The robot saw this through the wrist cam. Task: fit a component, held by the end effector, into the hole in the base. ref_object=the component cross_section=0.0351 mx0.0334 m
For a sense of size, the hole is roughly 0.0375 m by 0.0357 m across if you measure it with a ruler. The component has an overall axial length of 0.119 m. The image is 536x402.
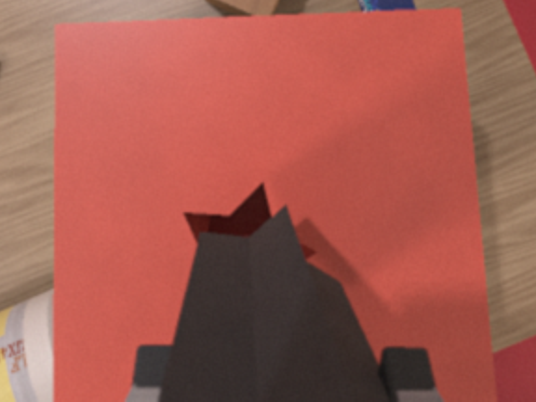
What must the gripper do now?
Roll the component 3° anticlockwise, as seen from its rear end. Shift the component 4 mm to the left and 1 mm toward the top of the picture. Then guide it straight in.
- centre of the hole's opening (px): (243, 255)
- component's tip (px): (262, 280)
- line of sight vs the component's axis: 16°

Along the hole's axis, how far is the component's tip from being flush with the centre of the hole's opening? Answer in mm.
Unclear from nearly end-on: about 9 to 30 mm. A side view would help.
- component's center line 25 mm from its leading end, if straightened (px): (266, 318)
